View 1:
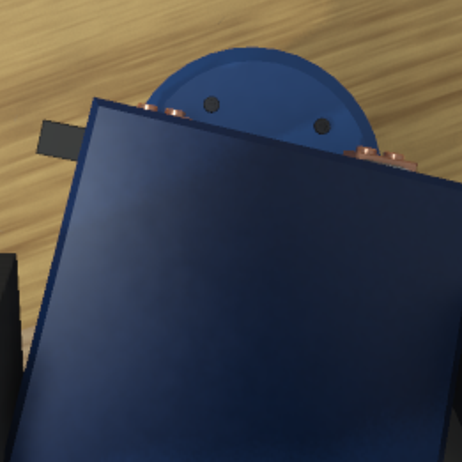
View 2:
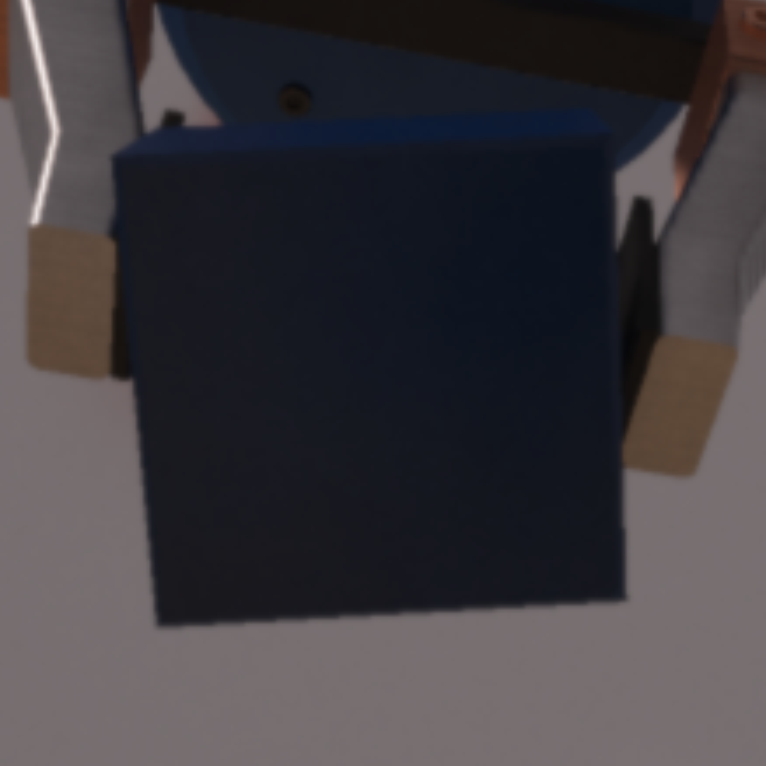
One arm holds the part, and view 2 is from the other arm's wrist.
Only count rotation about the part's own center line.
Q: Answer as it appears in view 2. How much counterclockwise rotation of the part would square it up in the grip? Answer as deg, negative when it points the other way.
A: -13
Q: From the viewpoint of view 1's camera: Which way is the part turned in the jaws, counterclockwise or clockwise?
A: Clockwise
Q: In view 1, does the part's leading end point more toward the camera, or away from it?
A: Away
